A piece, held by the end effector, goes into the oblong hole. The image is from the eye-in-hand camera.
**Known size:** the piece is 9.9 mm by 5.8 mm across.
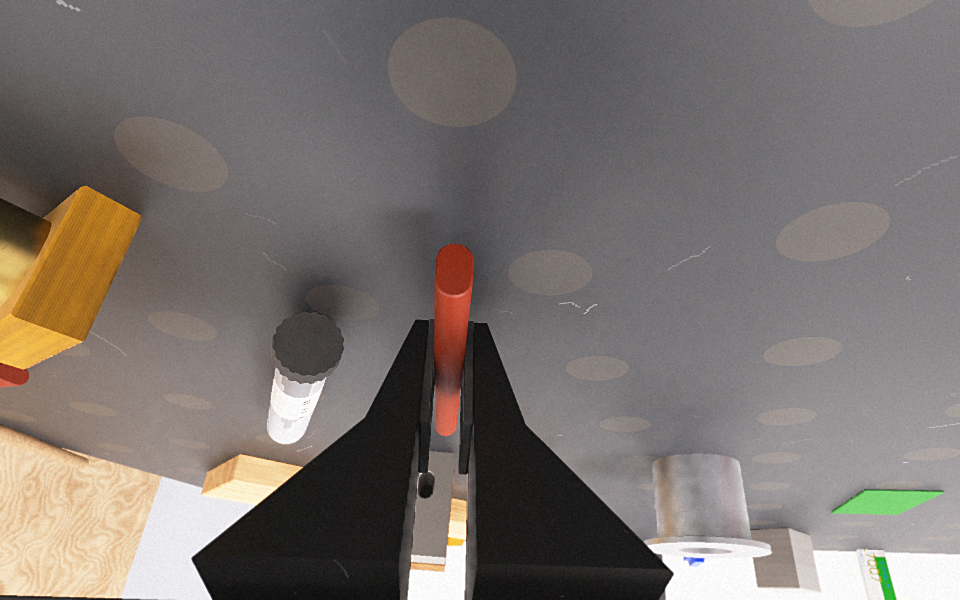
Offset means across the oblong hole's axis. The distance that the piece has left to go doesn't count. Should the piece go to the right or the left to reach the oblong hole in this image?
The left
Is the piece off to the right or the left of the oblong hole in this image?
The right
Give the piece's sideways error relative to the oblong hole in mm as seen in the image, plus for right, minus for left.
+6.5 mm
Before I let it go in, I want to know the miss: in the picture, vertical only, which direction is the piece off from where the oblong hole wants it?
Up
